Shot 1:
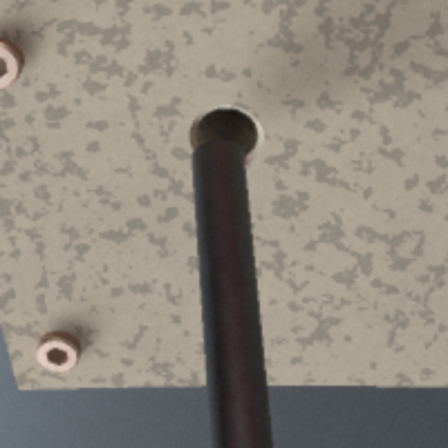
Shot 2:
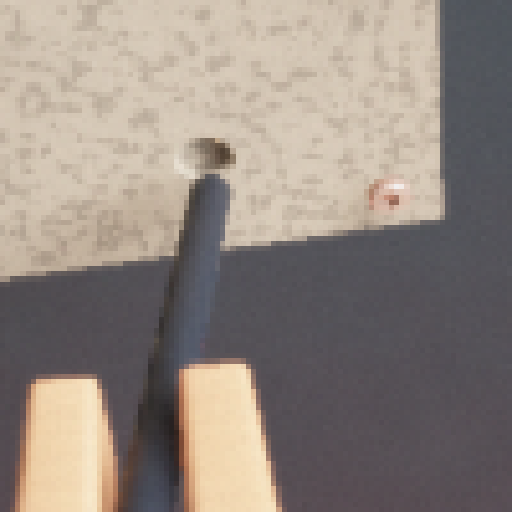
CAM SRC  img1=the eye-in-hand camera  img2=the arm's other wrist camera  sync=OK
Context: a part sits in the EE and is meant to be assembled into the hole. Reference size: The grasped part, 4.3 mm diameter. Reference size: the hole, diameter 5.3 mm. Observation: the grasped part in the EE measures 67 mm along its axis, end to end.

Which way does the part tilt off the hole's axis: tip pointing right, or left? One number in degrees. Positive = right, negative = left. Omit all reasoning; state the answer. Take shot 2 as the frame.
8

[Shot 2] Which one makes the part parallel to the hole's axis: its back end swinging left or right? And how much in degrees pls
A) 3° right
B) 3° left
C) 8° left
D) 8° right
D

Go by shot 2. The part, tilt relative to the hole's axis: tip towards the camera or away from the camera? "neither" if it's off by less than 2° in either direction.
away

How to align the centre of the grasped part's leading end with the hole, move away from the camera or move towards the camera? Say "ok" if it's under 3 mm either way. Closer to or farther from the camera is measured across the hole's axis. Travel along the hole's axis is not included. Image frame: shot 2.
ok

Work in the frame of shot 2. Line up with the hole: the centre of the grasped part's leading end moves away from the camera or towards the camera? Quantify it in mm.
0 mm

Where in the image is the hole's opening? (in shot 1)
(226,137)

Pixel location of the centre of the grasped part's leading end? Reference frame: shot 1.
(217,157)

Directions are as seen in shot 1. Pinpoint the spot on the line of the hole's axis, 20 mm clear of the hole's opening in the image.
(206,268)

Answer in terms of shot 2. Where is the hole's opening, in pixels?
(204,159)

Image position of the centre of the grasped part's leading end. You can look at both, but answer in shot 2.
(211,192)

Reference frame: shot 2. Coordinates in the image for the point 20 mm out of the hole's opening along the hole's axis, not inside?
(216,311)

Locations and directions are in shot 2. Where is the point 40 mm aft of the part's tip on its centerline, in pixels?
(162,421)

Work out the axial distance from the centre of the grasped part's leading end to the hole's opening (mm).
4 mm

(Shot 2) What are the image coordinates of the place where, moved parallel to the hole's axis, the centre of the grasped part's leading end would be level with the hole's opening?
(208,162)

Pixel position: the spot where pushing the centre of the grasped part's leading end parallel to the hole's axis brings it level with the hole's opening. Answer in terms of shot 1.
(221,133)

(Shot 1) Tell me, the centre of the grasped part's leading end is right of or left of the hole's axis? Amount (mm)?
0 mm

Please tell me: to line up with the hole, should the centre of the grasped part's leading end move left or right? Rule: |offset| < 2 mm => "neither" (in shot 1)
neither

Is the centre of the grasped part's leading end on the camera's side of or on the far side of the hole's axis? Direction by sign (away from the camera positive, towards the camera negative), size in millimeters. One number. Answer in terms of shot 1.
0
